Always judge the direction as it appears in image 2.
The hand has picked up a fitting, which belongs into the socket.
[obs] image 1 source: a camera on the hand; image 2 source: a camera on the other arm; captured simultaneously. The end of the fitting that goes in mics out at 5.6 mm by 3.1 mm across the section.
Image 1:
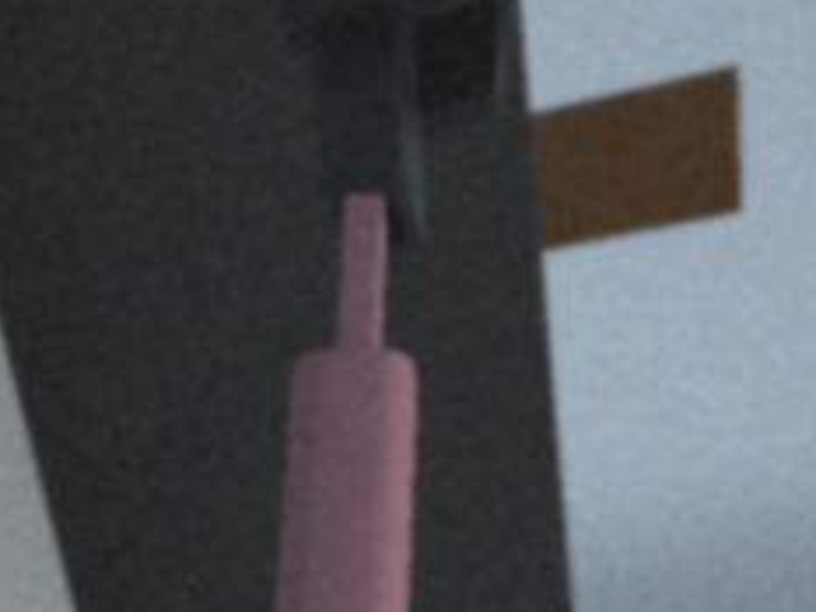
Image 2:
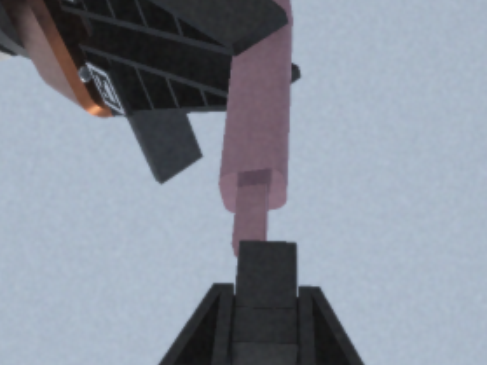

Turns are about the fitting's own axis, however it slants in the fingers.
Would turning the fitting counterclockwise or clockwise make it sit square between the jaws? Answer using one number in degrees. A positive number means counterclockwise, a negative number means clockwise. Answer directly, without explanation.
4.8
